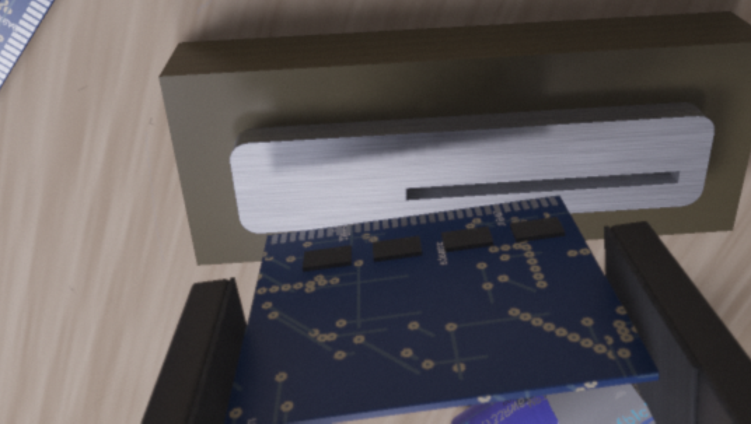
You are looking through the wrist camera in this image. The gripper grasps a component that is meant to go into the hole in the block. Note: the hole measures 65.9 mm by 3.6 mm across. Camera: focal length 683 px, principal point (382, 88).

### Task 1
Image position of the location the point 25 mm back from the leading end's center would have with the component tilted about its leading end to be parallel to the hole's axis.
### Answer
(425, 300)
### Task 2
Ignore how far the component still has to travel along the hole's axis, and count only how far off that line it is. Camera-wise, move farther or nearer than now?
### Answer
Farther
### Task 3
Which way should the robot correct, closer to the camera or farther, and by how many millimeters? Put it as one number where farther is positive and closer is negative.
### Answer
+12 mm
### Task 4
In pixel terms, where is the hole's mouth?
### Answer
(543, 185)
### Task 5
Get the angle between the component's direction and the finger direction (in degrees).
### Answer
0
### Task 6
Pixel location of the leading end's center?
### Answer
(413, 217)
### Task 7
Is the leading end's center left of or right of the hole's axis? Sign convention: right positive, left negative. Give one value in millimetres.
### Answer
-30
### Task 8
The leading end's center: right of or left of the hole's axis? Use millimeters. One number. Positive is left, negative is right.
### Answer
30
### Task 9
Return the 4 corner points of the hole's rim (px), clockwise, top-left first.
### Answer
(405, 188), (680, 170), (678, 183), (405, 200)
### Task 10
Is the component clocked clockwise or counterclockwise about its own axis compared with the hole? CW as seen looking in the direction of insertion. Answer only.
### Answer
Counterclockwise
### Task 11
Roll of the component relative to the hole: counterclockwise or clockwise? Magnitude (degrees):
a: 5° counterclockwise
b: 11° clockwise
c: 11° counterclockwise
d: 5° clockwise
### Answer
a
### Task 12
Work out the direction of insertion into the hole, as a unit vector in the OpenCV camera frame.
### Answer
[-0.05, -0.43, 0.90]
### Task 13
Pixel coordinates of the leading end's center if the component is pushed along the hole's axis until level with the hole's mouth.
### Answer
(408, 181)
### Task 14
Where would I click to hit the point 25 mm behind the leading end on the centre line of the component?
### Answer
(423, 289)
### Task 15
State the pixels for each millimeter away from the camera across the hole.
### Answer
3.4
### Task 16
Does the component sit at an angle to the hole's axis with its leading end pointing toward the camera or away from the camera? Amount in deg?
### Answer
6° away
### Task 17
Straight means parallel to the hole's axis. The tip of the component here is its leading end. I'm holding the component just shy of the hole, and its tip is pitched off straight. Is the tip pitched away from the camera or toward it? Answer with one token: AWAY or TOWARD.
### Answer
AWAY
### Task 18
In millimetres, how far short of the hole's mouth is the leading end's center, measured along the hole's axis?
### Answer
14 mm
